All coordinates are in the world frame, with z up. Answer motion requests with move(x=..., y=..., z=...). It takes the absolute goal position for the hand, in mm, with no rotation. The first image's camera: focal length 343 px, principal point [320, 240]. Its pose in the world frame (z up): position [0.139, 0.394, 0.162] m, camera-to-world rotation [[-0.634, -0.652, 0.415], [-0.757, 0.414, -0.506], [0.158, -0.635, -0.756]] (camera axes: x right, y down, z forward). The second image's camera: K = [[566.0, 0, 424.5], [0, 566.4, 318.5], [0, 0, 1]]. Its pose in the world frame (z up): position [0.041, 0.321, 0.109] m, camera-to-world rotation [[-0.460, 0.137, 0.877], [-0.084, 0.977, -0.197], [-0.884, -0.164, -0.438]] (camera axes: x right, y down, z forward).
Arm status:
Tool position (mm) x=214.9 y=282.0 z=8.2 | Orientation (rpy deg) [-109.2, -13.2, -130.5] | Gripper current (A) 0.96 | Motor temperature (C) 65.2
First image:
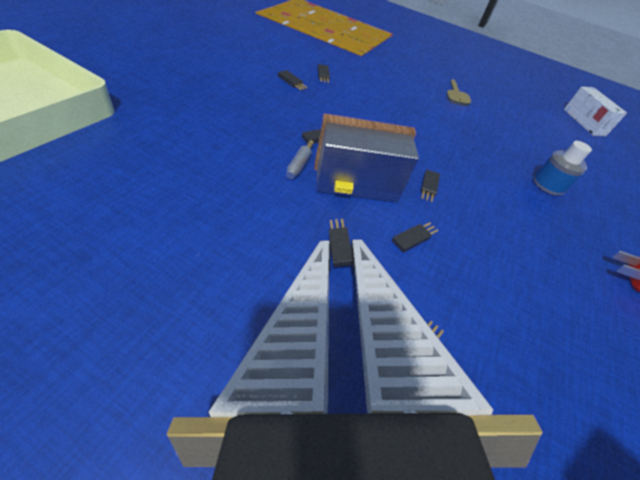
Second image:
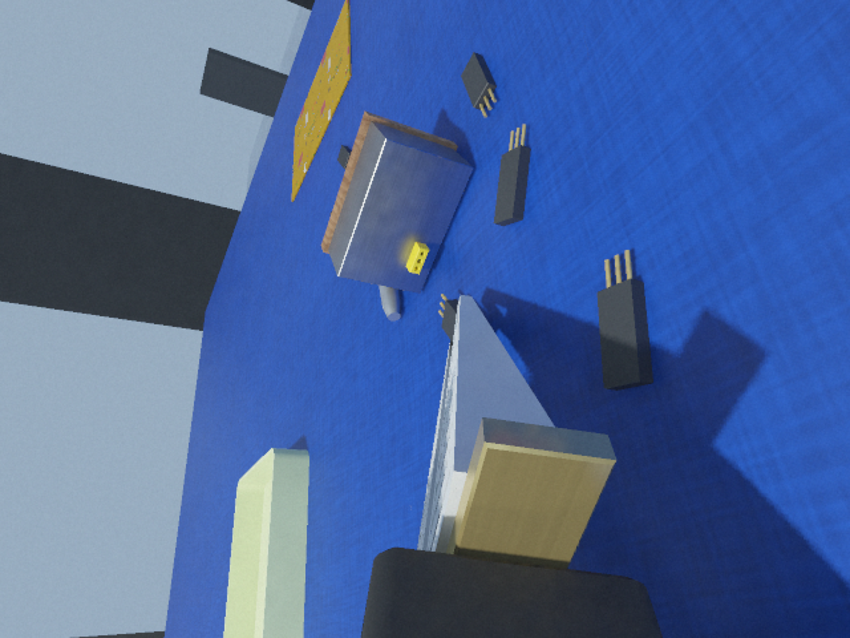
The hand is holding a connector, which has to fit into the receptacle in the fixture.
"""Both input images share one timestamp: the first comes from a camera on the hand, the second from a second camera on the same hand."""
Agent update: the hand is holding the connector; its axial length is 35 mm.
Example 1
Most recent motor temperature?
65.2 C

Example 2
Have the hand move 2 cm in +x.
move(x=234.9, y=282.0, z=8.2)

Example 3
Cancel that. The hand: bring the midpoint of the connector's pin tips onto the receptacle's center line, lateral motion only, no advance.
move(x=211.7, y=278.4, z=11.6)
